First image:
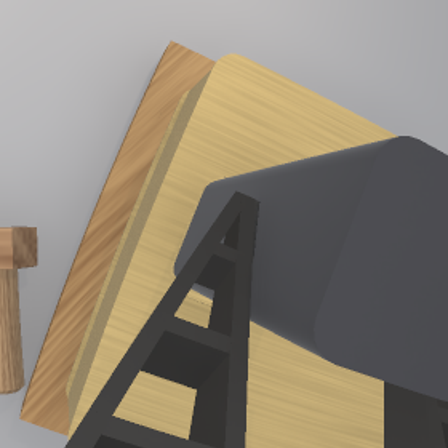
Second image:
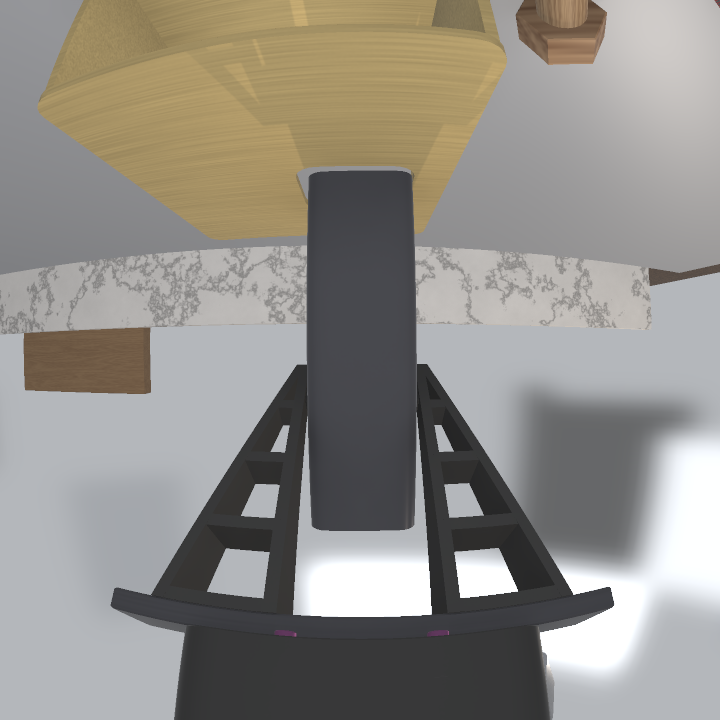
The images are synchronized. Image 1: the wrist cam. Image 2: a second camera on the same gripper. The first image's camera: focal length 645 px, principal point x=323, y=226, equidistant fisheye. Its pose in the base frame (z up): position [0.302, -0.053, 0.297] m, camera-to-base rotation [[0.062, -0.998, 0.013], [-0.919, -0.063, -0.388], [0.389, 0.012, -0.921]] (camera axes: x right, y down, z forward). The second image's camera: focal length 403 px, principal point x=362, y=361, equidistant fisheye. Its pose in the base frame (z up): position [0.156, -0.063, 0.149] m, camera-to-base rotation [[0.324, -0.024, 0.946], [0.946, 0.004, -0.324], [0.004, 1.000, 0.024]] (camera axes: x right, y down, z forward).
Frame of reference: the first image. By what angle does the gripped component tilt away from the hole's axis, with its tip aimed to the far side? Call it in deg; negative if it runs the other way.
0

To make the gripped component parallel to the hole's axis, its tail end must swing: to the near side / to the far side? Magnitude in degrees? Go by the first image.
0°

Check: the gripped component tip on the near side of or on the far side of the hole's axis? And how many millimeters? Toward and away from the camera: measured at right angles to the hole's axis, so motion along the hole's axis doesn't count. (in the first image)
1.7 mm to the near side

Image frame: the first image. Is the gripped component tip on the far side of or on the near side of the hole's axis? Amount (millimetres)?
1.7 mm to the near side

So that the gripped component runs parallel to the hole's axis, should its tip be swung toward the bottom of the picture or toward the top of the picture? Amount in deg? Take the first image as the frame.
0°

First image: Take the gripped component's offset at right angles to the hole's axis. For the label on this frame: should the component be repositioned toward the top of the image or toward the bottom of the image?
Bottom
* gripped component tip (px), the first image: x=238, y=247
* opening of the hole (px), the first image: x=243, y=251
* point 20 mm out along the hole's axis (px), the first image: x=260, y=254
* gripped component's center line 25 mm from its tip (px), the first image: x=260, y=250
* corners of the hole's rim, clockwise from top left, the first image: x=210, y=169, x=318, y=217, x=275, y=330, x=162, y=287
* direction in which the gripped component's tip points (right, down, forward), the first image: [-0.39, -0.01, 0.92]
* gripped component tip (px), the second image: x=360, y=190
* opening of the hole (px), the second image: x=355, y=189
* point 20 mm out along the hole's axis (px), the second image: x=355, y=238
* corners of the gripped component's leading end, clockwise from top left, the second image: x=306, y=172, x=414, y=171, x=403, y=207, x=317, y=208
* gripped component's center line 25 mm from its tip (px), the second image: x=361, y=251
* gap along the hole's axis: 0.2 mm
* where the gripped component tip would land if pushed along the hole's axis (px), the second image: x=360, y=190
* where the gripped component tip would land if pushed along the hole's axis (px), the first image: x=238, y=247
